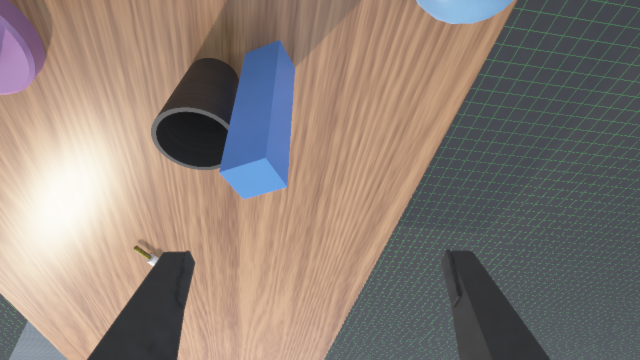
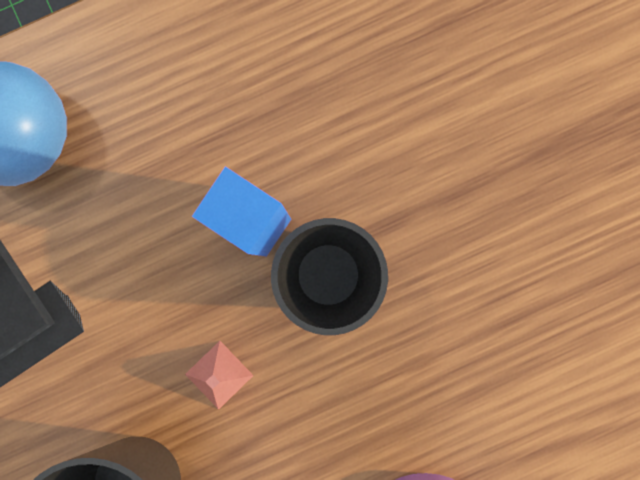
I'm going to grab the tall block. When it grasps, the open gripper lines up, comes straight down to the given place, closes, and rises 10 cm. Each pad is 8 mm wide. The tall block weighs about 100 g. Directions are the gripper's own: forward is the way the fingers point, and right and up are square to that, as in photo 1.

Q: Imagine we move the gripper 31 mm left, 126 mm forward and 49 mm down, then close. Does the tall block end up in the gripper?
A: Yes.
